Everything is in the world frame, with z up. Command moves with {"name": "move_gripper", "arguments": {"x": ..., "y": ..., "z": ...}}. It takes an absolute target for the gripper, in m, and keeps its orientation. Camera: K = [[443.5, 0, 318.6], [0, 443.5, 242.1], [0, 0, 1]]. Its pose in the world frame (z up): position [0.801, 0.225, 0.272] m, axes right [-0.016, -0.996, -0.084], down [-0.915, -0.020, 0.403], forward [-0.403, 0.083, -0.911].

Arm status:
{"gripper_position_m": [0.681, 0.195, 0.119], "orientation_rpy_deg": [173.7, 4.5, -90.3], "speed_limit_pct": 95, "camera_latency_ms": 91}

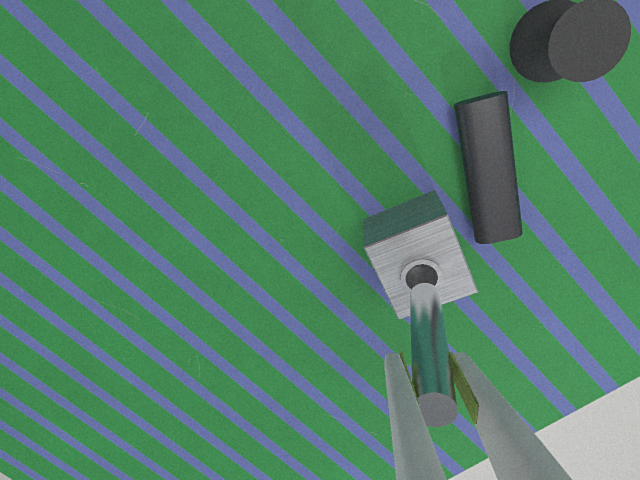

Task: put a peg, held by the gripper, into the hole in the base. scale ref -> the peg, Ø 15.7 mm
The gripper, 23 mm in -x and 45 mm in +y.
{"name": "move_gripper", "arguments": {"x": 0.658, "y": 0.240, "z": 0.119}}

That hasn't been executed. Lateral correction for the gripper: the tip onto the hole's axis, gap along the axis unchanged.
{"name": "move_gripper", "arguments": {"x": 0.683, "y": 0.195, "z": 0.119}}
